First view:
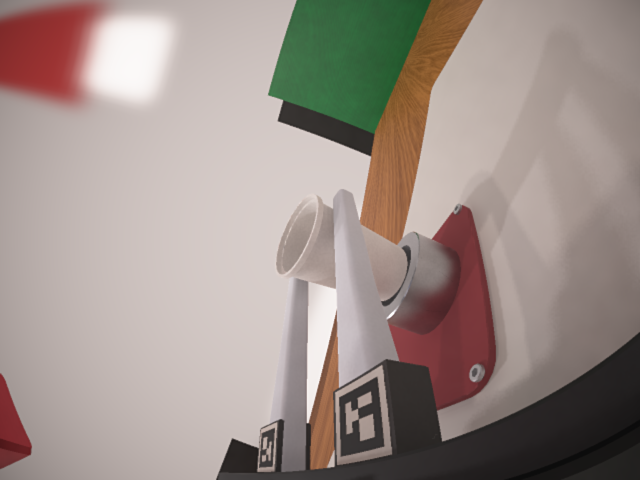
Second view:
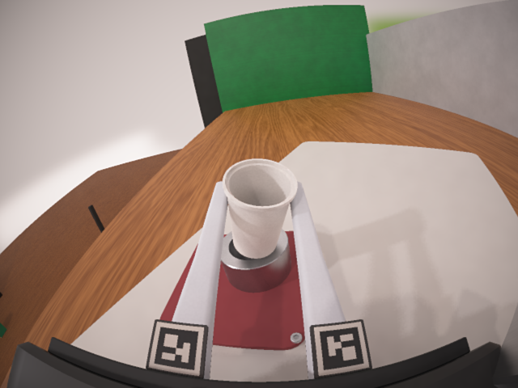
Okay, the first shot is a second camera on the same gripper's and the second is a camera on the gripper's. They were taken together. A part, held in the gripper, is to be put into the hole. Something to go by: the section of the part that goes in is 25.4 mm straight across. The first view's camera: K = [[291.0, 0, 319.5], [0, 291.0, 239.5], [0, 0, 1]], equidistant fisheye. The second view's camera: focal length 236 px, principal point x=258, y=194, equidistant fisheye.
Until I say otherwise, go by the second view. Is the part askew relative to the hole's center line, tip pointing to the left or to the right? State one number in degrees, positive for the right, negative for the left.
-10
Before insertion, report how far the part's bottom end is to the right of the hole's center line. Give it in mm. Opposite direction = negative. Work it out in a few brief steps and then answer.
Tip at x=255, y=239, hole at x=252, y=243
Gap along the axis ≈ 5.9 mm
Pushed straight in, it lands at x=257, y=247
Its miss has a component of 3.6 px to the right
Scale that way ≈ 1.67 px/mm
Offset = 3.6 / 1.67 = 2.2 mm
Answer: 2.2
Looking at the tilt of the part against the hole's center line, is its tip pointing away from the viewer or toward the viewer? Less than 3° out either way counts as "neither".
away
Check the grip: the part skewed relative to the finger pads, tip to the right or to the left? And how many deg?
4° left
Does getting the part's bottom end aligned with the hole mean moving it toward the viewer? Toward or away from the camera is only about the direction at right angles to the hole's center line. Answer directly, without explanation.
no
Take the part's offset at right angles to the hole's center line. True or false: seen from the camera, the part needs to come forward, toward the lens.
False
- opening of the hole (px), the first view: x=395, y=275
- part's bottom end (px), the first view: x=386, y=272
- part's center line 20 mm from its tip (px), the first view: x=349, y=257
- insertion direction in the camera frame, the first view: [0.93, 0.37, 0.02]
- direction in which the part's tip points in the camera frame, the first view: [0.85, 0.36, 0.38]
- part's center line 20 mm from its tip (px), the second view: x=257, y=217
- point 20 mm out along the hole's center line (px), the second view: x=245, y=216
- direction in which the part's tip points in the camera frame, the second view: [-0.06, 0.72, 0.69]
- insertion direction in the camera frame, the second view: [0.18, 0.87, 0.46]
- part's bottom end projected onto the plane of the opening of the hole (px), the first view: x=398, y=277
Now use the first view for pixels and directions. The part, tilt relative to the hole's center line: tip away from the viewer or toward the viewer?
away
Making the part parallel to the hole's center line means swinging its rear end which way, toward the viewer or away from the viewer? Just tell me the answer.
away
